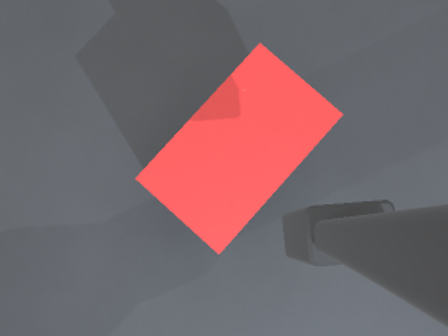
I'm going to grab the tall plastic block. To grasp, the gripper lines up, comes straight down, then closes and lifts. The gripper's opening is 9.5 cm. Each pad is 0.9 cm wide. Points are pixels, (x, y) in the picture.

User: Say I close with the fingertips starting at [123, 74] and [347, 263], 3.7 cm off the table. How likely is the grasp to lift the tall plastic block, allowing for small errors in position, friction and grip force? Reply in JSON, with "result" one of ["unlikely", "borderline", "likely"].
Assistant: {"result": "likely"}
